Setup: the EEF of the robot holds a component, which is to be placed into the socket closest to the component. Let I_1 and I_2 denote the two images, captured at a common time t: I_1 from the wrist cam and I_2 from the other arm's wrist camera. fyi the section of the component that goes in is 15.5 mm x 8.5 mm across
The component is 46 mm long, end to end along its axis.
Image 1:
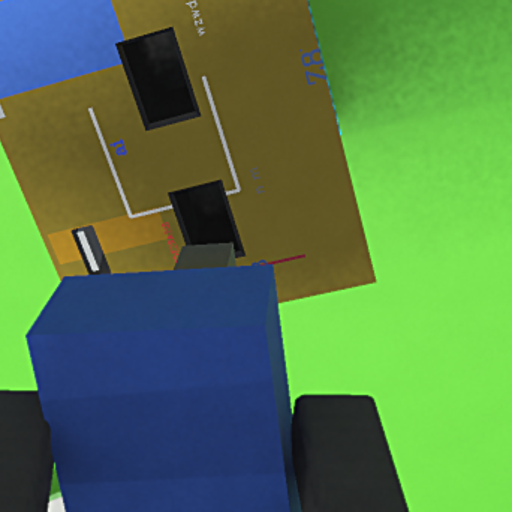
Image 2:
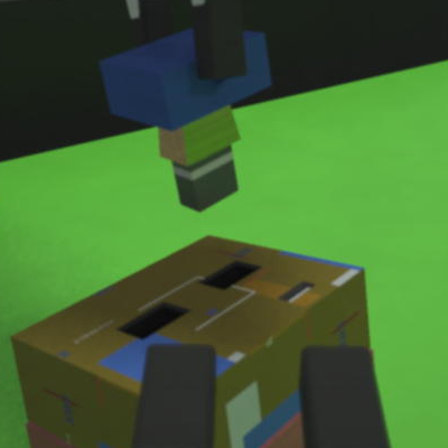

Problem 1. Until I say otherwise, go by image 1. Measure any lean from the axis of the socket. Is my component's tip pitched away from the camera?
Yes.
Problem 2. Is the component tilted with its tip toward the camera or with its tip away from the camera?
It's tilted 7.1° with its tip away from the camera.
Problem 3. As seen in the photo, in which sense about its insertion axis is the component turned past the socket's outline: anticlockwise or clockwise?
clockwise
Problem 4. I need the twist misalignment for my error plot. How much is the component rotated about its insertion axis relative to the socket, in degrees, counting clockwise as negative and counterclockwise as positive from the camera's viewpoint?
-7.7°
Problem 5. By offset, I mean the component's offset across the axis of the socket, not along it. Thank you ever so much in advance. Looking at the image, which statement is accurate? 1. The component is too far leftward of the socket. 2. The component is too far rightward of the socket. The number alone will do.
2
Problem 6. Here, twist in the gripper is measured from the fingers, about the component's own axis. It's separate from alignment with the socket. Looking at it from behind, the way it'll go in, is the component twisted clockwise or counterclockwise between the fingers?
counterclockwise
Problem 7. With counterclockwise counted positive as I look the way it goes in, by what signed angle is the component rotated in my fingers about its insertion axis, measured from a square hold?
9.9°
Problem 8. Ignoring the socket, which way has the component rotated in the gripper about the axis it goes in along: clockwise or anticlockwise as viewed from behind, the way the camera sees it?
anticlockwise
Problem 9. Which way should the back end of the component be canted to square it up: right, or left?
It should be canted right.
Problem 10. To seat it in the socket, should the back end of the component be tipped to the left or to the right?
right
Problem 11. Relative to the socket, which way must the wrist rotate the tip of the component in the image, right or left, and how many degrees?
Left, 7.0 degrees
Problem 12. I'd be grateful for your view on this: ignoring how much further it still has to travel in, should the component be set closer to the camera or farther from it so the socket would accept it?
farther
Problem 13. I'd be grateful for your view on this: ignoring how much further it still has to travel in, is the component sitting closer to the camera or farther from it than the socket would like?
closer
